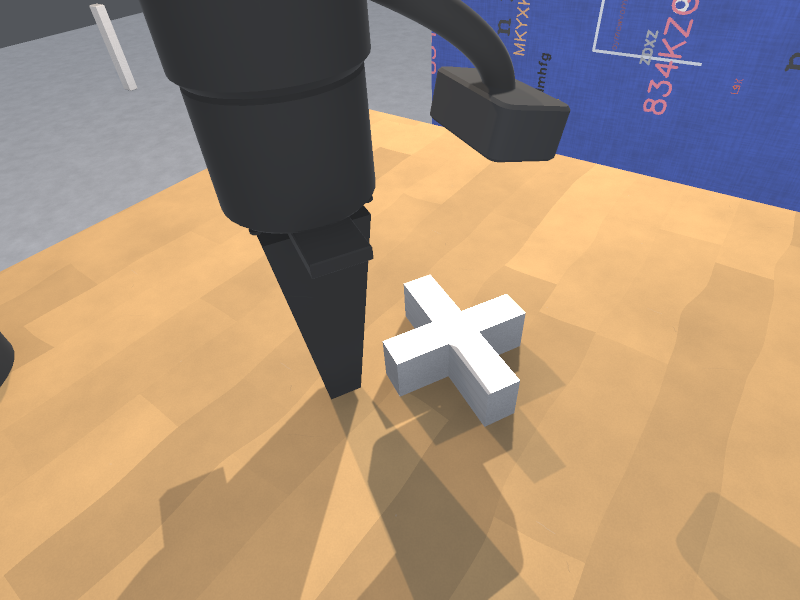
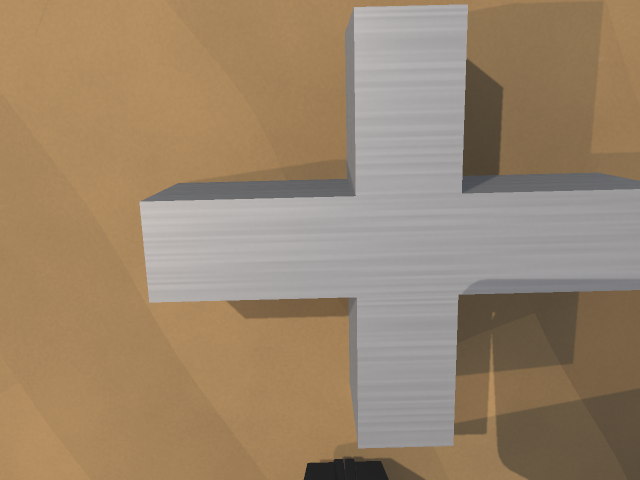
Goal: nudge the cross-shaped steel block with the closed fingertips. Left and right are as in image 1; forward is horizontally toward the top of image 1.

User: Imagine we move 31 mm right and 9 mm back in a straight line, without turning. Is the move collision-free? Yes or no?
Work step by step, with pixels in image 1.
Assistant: Path of the gripper's tip: (341, 383) to (395, 395)
Height above the table: 4 mm to 4 mm
After 22 mm, a finger hits the cross-shaped steel block at (397, 364).
Answer: No
